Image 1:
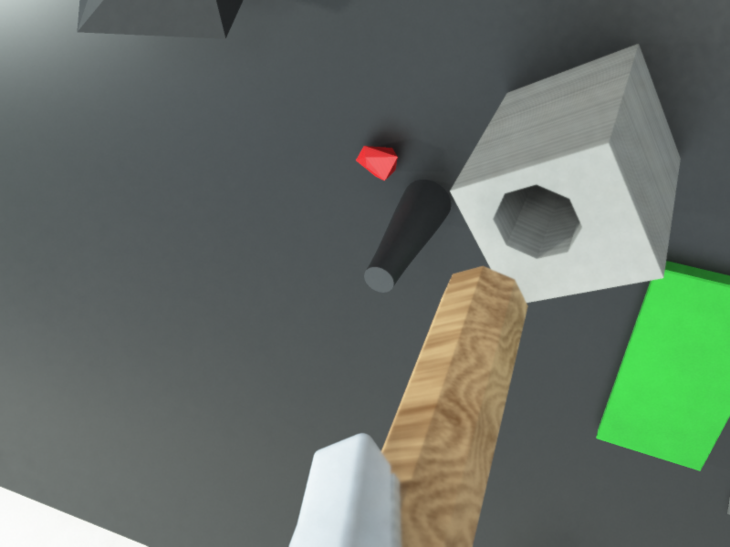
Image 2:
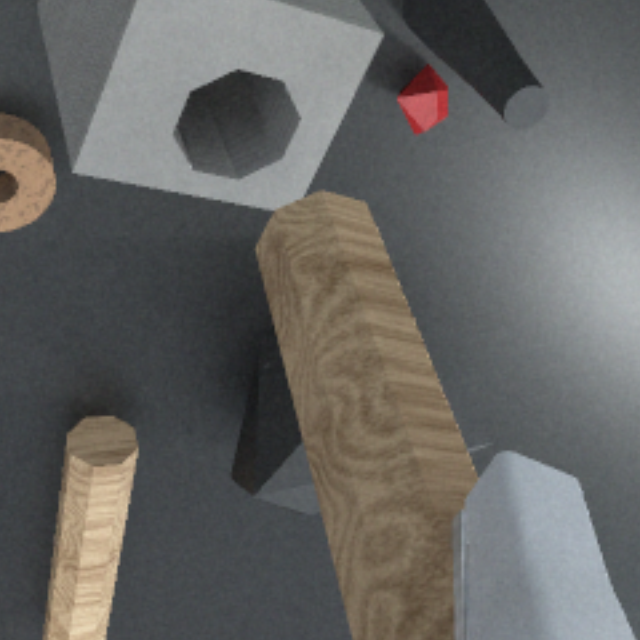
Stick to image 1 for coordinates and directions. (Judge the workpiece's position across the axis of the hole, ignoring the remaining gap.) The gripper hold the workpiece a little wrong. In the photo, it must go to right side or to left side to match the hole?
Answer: Right side
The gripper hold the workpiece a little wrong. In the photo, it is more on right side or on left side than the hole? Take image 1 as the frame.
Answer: Left side
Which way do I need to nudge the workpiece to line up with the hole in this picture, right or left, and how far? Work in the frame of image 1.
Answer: Right, 4.7 mm
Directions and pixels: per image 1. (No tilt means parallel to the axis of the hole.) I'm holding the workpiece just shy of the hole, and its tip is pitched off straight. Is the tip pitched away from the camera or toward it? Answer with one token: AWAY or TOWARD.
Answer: AWAY
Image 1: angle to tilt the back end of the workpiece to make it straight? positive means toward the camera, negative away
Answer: -4°
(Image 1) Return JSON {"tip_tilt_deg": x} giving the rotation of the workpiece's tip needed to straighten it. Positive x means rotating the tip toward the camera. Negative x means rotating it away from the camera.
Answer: {"tip_tilt_deg": 4}
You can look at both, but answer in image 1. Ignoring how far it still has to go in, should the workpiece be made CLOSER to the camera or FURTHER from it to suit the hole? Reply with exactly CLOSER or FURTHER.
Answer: CLOSER
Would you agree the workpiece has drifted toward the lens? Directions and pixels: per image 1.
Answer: No
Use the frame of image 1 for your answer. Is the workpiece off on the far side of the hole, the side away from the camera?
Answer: Yes
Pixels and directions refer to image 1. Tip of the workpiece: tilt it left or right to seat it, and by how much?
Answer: Right by 4°
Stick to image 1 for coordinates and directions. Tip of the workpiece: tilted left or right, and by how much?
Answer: Left by 4°
